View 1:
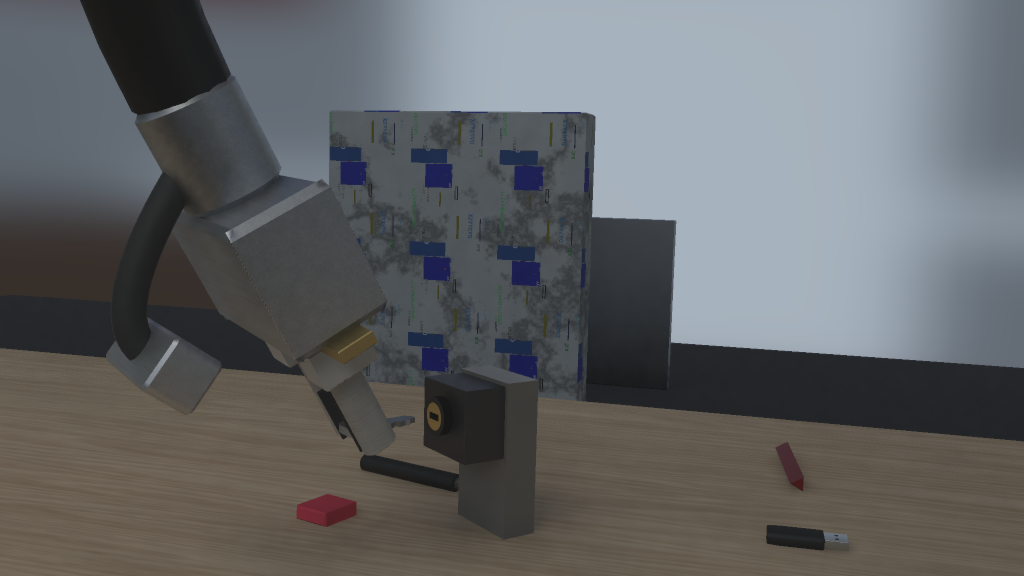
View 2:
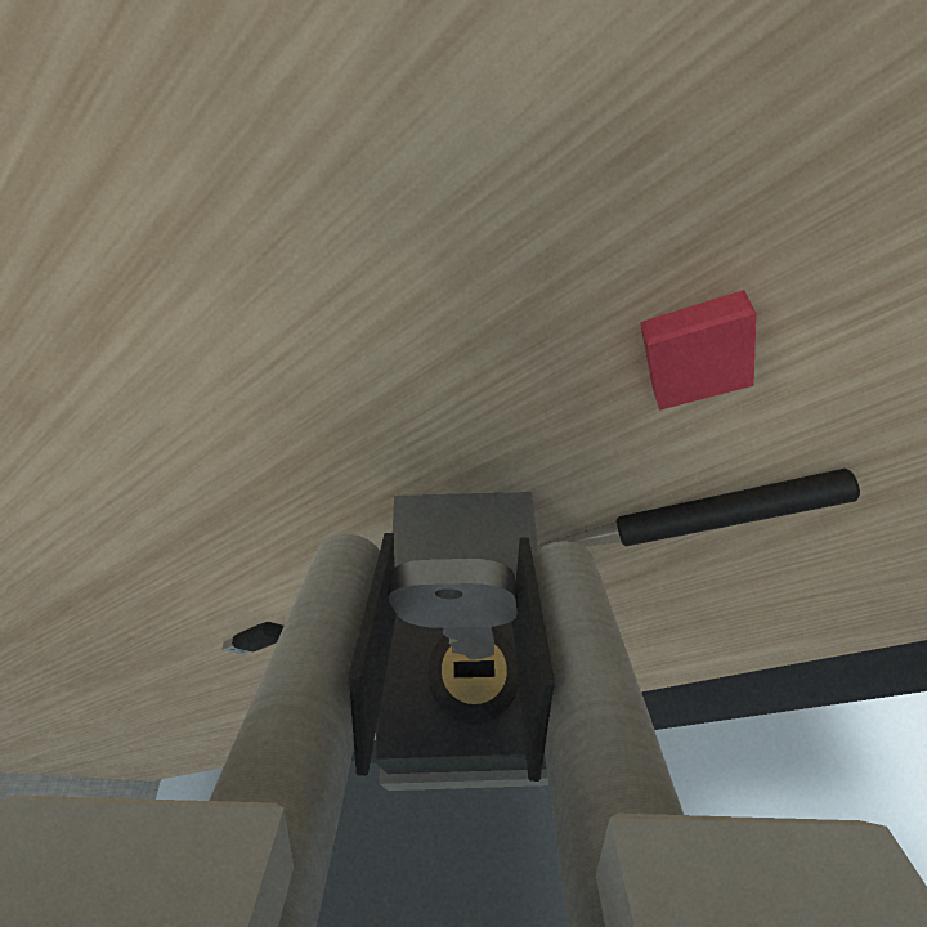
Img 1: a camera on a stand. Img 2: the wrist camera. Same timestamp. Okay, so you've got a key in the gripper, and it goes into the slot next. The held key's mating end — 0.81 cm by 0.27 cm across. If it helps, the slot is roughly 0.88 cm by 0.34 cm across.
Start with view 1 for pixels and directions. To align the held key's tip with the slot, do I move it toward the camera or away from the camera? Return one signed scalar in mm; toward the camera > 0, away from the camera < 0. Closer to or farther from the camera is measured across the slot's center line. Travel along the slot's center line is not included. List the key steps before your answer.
View 1: tip at (413, 419), slot at (433, 416)
View 2: tip at (475, 652), slot at (474, 669)
Let g be the gap along the axis, d the offset away from view 1's camera, and s the offset downward in view 1
s ≈ 0.1 mm
In view 1 it looks 10.2 mm out along the axis: 0.87 g + 0.49 d = 10.2
In view 2 it looks 0.1 mm across the axis (right is positive): 0.94 d - 0.35 s = 0.1
Solving: g = 11.6 mm, d = 0.1 mm
So: 0.1
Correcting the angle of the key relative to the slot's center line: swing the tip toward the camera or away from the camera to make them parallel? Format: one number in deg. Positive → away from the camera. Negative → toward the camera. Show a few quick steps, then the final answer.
If it were straight, the key would be seen about 62° from end-on
It's seen about 55° from end-on
Its rear end leans 62 - 55 = 7° toward the camera, so its tip points away from the camera
So: -7
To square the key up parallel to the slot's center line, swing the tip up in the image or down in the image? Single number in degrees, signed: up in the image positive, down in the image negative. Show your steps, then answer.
Tip at (413, 419)
30 mm back along its center line: (362, 428)
If it were straight, that would be at (358, 426)
The difference has a component of 1.8 px down in the image
At about 2.11 px/mm, that's 1.8 / 2.11 = 0.9 mm
Its rear end leans asin(0.9 / 30) = 2° that way, so its tip points up in the image
So: -2
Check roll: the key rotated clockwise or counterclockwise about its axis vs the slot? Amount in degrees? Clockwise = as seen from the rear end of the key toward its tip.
clockwise, 3°
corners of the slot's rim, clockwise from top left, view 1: (429, 411), (438, 414), (438, 421), (429, 417)
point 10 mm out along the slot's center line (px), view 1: (416, 418)
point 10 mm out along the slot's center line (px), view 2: (474, 655)
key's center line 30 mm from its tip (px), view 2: (455, 597)
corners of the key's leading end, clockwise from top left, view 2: (469, 645), (481, 645), (481, 659), (469, 659)
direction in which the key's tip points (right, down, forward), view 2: [0.12, 0.56, 0.82]
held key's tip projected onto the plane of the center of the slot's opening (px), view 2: (474, 668)
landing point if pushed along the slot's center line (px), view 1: (433, 416)
